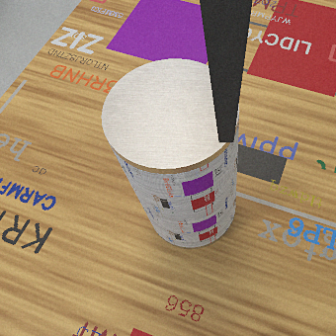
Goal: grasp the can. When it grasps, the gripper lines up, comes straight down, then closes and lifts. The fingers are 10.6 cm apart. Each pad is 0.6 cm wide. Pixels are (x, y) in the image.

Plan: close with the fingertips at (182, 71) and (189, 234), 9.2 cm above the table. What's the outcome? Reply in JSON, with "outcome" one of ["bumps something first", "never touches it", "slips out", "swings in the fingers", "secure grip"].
{"outcome": "secure grip"}
